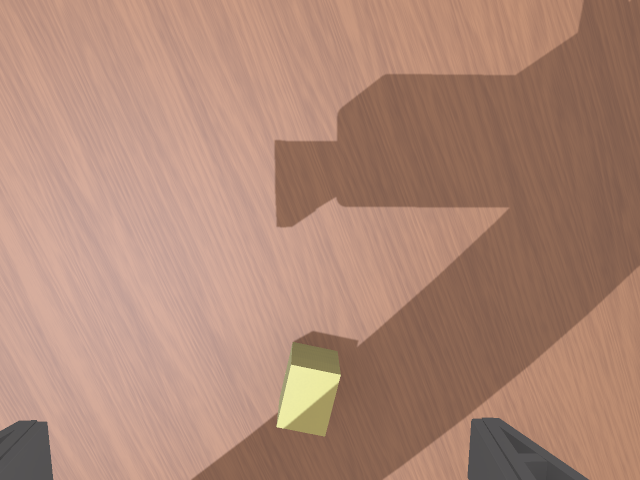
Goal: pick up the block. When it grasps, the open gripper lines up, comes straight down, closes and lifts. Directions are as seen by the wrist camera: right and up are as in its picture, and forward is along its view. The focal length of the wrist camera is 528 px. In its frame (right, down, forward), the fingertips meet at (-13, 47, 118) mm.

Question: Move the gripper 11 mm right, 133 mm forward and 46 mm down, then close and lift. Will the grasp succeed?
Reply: No.
